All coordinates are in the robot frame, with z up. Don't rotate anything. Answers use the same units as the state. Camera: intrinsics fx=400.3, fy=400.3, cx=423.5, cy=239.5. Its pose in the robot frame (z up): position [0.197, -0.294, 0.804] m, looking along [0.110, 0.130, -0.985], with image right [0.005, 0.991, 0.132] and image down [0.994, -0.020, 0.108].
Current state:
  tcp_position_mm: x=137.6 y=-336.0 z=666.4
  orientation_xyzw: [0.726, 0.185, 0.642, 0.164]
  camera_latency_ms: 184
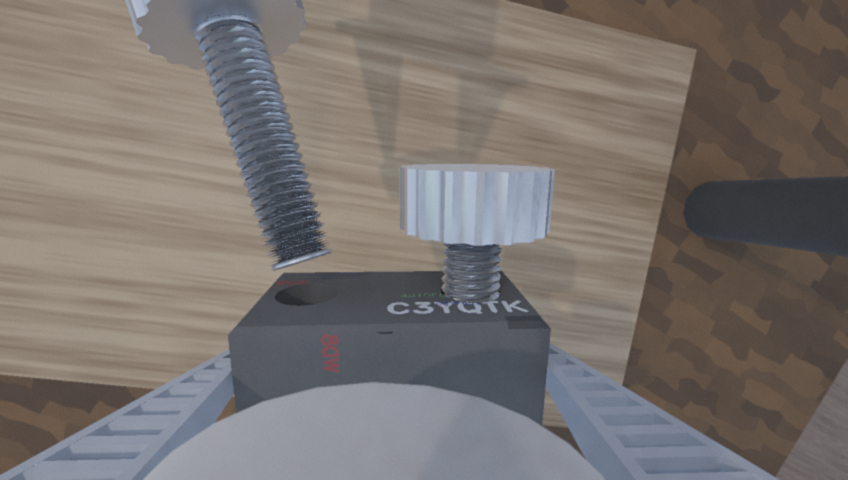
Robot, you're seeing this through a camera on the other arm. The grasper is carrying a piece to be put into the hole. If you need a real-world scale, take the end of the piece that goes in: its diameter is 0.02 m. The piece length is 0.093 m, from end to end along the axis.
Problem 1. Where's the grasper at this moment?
x=137.6 y=-336.0 z=666.4
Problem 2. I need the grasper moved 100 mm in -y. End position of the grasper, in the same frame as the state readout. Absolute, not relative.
x=137.6 y=-436.0 z=666.4
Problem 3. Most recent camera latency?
184 ms
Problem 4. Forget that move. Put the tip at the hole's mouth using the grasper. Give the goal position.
x=149.5 y=-336.4 z=659.5
